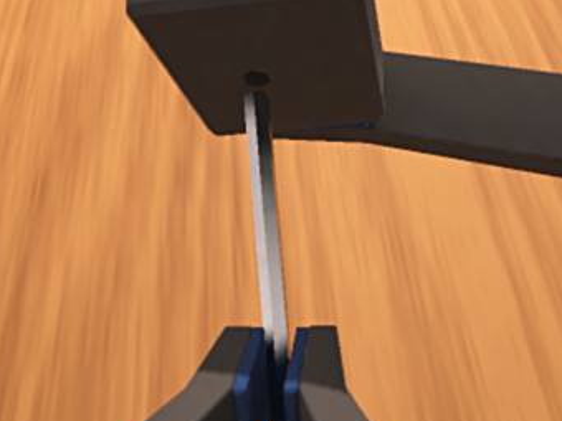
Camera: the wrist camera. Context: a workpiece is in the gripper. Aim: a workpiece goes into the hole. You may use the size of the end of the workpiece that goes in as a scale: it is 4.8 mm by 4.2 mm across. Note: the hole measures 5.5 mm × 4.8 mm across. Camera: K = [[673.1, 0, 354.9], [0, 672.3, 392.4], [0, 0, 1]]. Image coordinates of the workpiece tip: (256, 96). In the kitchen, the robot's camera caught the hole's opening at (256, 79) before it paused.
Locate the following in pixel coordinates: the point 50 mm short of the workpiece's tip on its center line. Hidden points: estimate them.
(279, 360)
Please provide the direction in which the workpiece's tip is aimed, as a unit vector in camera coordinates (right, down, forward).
[-0.10, -0.99, 0.12]
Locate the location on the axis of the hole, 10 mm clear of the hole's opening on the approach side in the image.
(256, 129)
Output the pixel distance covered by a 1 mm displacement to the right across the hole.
5.4
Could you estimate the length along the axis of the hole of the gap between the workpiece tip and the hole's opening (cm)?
0.34 cm
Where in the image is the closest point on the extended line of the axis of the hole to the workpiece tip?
(256, 96)
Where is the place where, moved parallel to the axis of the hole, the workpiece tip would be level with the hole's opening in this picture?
(256, 79)
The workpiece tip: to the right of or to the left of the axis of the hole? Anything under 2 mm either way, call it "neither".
neither
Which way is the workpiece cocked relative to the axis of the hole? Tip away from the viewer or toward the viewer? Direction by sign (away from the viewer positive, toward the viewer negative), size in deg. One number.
1
